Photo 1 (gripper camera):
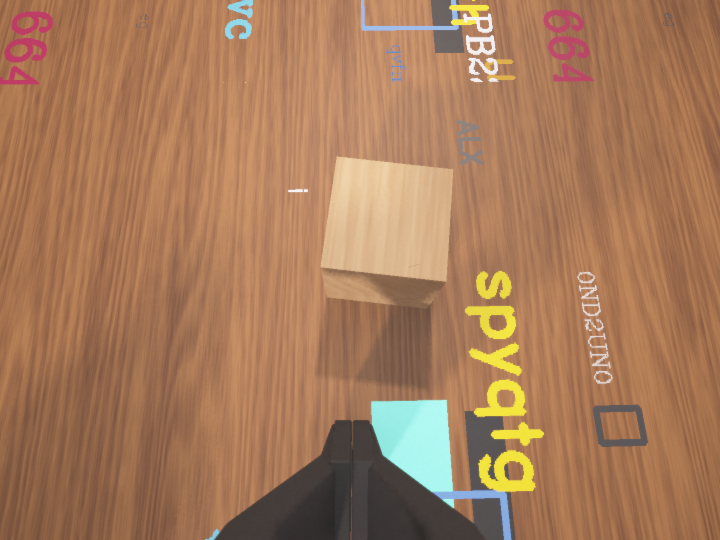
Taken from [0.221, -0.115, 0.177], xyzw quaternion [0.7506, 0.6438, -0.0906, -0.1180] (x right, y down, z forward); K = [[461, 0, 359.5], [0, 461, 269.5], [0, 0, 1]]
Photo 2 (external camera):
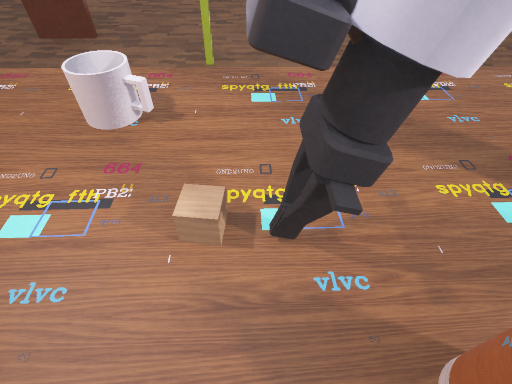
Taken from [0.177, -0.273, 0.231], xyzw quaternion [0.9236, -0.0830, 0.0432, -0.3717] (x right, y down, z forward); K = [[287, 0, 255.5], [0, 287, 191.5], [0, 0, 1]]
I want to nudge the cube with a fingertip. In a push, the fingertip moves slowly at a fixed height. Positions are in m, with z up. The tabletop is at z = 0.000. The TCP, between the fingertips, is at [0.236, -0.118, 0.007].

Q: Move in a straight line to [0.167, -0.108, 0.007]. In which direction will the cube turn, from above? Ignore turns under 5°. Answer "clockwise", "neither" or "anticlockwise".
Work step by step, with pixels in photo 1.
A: The push goes from [351, 458] to [351, 264].
In photo 1, it goes mostly up.
The center of mass is at [385, 238]. Projected to the push's height, it's at [382, 250].
The push's line passes left of the center of mass.
Pushing up, left of the center of mass, turns it clockwise.
Answer: clockwise

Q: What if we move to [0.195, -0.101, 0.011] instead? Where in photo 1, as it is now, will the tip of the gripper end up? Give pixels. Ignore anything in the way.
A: [380, 329]

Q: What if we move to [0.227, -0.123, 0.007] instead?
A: [332, 434]
